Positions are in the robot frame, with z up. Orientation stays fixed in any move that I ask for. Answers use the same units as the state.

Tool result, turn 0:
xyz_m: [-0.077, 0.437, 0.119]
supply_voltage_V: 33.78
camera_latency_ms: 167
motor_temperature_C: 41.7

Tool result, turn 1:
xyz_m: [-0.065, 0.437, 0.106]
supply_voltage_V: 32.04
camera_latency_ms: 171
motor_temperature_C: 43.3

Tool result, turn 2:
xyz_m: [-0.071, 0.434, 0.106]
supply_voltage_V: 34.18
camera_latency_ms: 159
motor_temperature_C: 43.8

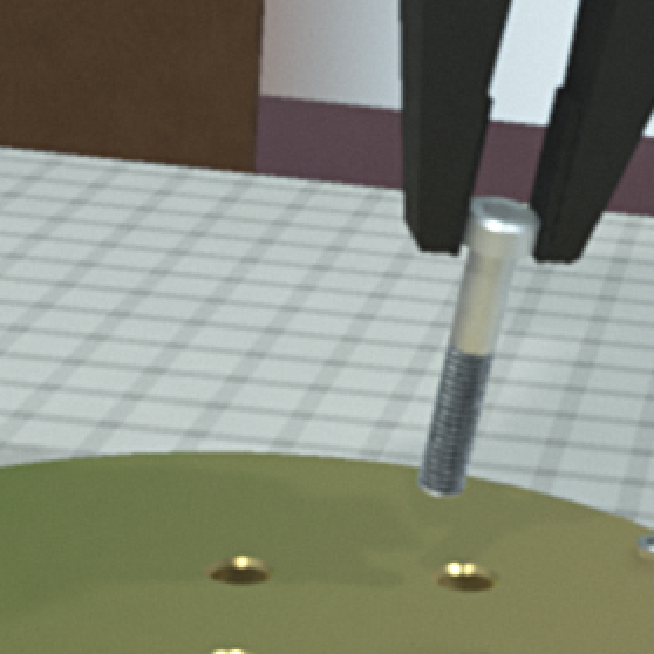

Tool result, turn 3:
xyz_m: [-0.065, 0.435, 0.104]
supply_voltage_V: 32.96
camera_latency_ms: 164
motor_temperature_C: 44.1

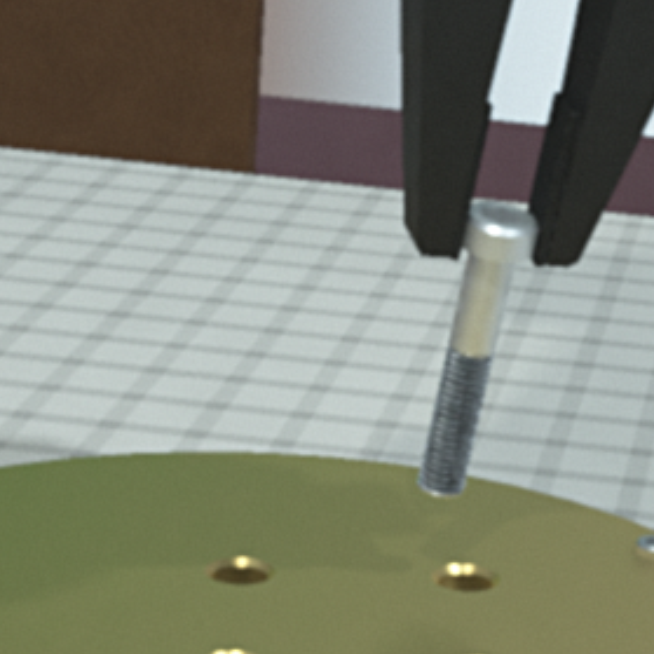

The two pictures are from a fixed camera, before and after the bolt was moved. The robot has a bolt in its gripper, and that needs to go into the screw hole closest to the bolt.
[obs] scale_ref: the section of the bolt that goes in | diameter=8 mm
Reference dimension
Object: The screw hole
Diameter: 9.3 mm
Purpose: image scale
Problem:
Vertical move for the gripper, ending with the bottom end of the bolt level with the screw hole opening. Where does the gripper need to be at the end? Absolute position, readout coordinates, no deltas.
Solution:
[-0.065, 0.435, 0.089]

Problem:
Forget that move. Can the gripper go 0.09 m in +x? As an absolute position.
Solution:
[0.025, 0.435, 0.104]

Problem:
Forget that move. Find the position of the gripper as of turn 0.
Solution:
[-0.077, 0.437, 0.119]
